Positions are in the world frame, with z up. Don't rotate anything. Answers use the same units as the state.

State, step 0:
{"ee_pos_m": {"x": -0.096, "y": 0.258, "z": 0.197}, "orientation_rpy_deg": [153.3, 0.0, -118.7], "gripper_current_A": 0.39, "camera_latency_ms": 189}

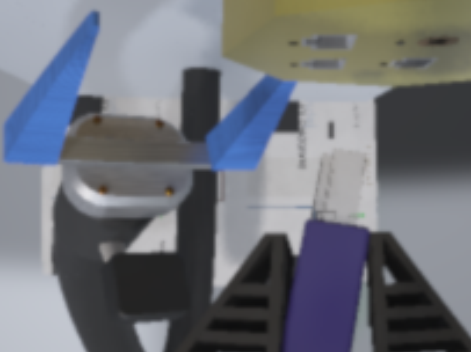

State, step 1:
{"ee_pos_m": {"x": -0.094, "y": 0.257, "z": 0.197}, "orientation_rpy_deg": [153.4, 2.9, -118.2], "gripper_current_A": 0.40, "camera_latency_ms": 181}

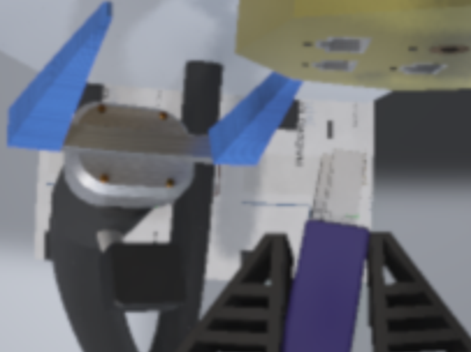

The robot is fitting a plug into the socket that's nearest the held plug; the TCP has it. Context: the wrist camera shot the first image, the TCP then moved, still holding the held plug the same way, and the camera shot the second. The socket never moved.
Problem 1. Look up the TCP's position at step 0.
{"x": -0.096, "y": 0.258, "z": 0.197}
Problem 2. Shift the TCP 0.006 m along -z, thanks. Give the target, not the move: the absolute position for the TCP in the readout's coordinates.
{"x": -0.094, "y": 0.257, "z": 0.191}
